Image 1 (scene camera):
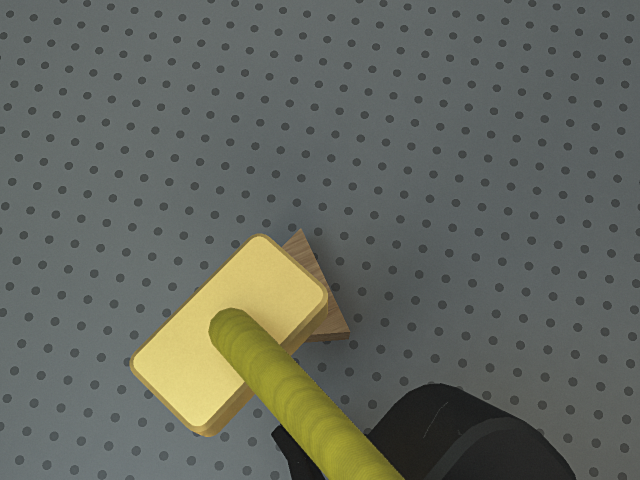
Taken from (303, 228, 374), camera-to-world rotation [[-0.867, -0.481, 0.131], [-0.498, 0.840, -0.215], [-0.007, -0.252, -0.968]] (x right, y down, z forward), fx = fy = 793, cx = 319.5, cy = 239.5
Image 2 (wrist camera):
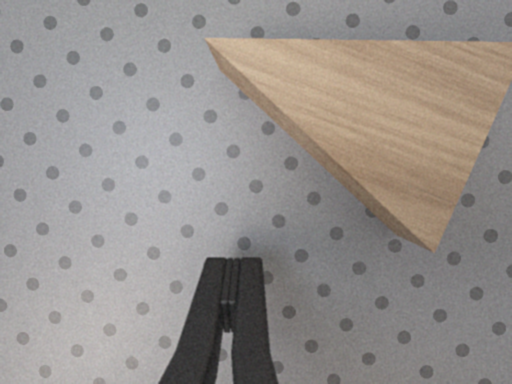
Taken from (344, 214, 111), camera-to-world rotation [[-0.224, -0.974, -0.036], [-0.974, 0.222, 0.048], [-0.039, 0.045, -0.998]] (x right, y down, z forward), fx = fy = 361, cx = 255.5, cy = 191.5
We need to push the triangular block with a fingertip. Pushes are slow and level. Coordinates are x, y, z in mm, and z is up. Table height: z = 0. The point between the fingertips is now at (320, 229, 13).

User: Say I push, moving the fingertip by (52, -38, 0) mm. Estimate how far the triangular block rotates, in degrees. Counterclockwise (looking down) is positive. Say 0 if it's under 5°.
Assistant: -44
